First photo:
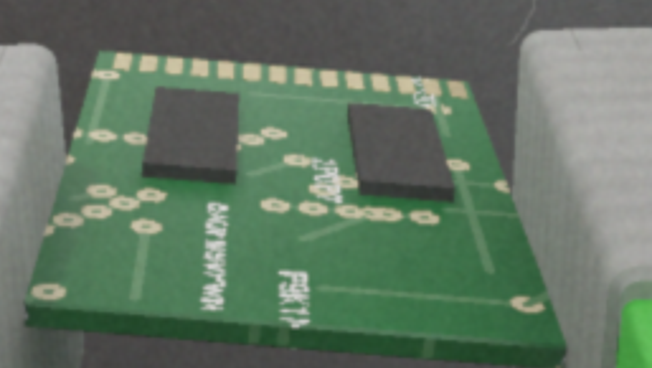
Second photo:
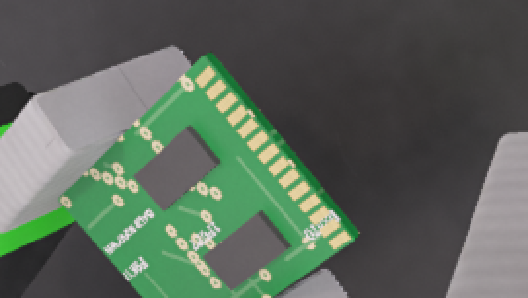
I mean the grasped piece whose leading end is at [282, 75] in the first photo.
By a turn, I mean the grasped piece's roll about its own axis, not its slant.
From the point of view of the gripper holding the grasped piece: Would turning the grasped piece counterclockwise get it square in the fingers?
Yes
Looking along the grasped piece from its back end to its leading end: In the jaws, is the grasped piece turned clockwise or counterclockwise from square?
Clockwise
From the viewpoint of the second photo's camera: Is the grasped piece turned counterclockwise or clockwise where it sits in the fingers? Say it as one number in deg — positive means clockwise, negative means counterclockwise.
-7
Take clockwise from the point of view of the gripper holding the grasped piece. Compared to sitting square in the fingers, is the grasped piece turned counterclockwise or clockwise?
Clockwise
